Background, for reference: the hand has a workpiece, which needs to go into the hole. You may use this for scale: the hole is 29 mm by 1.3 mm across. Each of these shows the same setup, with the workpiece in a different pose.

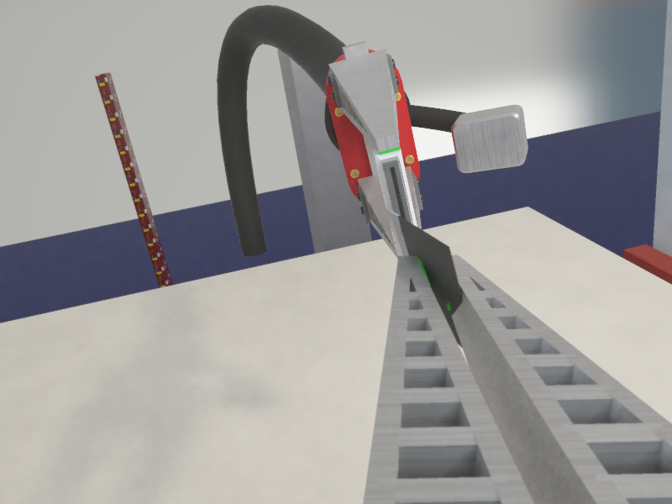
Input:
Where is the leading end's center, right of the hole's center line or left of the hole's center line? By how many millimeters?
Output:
left, 5 mm
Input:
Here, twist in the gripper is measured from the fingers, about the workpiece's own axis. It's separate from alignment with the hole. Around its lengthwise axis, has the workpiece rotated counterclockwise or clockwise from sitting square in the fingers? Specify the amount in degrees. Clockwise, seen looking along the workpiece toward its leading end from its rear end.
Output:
counterclockwise, 17°
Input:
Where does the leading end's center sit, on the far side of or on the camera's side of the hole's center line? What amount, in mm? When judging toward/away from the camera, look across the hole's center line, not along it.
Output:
far side, 3 mm
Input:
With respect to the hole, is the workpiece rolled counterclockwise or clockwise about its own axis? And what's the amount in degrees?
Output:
counterclockwise, 2°
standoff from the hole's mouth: 28 mm

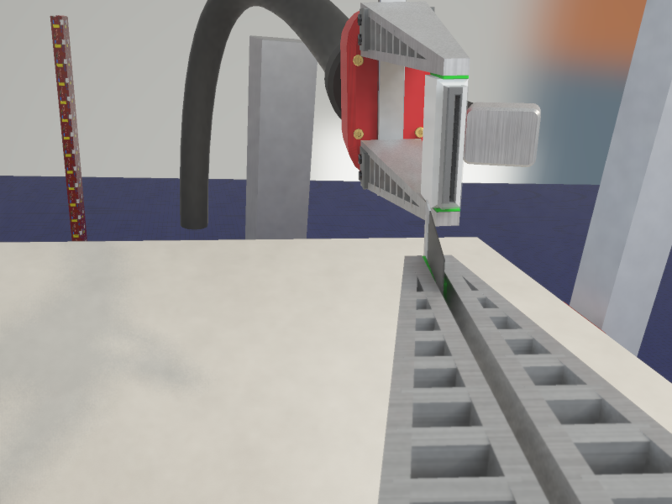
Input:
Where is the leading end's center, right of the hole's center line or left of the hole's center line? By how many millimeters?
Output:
left, 8 mm
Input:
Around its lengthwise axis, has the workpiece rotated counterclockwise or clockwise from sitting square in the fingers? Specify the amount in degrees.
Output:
0°
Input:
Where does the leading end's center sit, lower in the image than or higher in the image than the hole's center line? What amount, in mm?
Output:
lower, 26 mm
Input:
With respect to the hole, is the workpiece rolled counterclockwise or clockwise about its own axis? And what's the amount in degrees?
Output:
0°
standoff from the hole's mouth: 4 mm
